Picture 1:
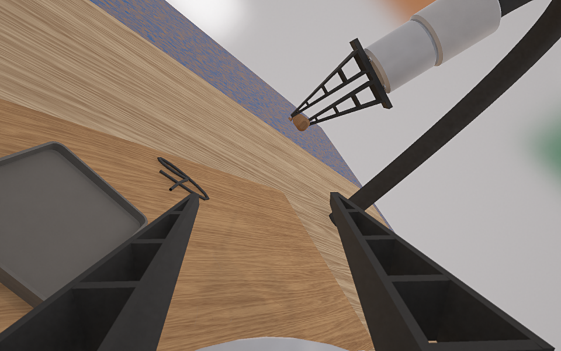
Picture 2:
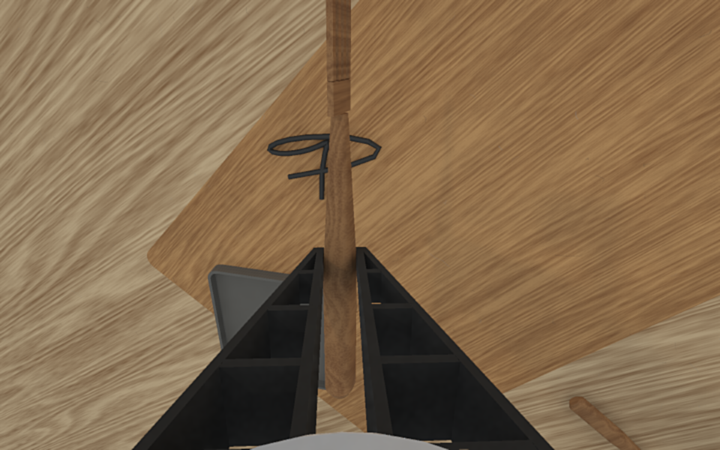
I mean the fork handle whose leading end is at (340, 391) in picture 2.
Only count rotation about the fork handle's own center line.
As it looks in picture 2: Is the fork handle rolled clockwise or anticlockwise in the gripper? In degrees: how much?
17° clockwise
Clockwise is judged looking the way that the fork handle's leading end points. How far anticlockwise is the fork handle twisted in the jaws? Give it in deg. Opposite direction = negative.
-17
